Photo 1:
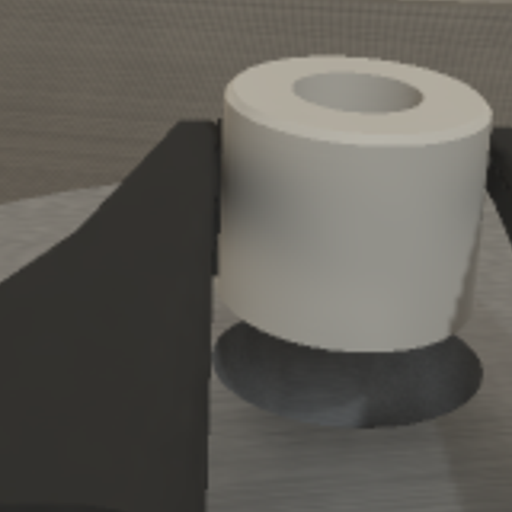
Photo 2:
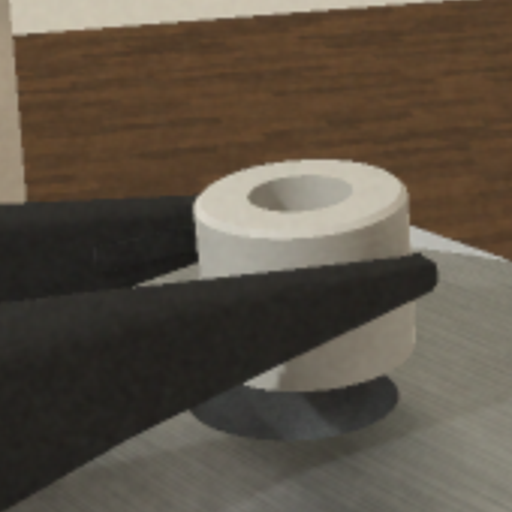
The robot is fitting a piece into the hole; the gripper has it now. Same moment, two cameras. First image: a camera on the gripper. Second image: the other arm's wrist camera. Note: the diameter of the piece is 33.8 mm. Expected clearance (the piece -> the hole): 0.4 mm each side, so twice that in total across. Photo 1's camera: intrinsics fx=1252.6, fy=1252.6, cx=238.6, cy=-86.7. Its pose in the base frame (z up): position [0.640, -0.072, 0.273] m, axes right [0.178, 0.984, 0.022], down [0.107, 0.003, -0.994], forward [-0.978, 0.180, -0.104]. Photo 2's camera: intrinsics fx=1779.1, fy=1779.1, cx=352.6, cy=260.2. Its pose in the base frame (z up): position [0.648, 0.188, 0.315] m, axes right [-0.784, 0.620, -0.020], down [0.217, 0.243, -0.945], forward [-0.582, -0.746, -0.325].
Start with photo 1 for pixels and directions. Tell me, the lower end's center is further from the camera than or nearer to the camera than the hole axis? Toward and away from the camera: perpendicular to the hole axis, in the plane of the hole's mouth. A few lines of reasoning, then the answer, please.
Photo 1: lower end at [343, 286], hole at [346, 359]
Photo 2: lower end at [312, 345], hole at [293, 396]
Let g be the gap along the axis, d the offset away from photo 1's camera, and s the offset to the right in photo 1
s ≈ -0.6 mm
In photo 1 it looks 9.0 mm out along the axis: 0.9 g + 0.43 d = 9.0
In photo 2 it looks 3.3 mm across the axis (right is positive): 0.94 d + 0.34 s = 3.3
Solving: g = 8.2 mm, d = 3.7 mm
Answer: Further
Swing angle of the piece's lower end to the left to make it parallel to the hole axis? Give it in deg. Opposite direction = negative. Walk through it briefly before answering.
Lower end at [343, 286]
20 mm back along its center line: [354, 139]
If it were straight, that would be at [348, 136]
The difference has a component of 5.8 px to the right
At about 7.82 px/mm, that's 5.8 / 7.82 = 0.7 mm
Its top leans asin(0.7 / 20) = 2° that way, so its lower end points to the left
Answer: -2
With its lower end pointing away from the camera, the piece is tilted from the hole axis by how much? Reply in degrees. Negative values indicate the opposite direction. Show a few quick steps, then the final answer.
If it were straight, the piece would be seen about 68° from end-on
It's seen about 64° from end-on
Its top leans 68 - 64 = 4° nearer to the camera, so its lower end points further from the camera
Answer: 4
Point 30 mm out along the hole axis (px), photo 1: [353, 130]
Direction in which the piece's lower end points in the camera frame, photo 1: [-0.05, 0.98, 0.17]
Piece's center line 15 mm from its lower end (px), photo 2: [305, 260]
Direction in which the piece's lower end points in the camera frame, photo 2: [0.06, 0.92, 0.38]
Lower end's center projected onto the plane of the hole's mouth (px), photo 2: [313, 391]
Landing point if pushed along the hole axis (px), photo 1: [341, 345]
